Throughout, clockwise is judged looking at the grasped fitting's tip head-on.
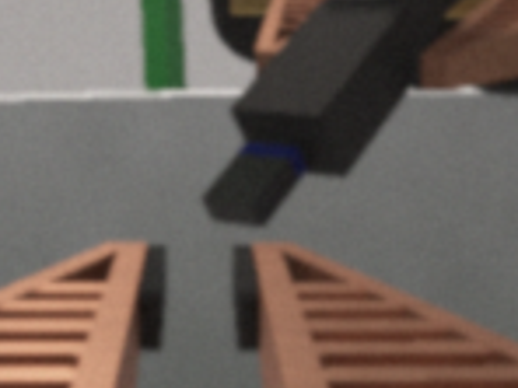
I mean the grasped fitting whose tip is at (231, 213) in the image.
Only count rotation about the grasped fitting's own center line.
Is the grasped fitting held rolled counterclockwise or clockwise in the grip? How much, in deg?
9.6° counterclockwise
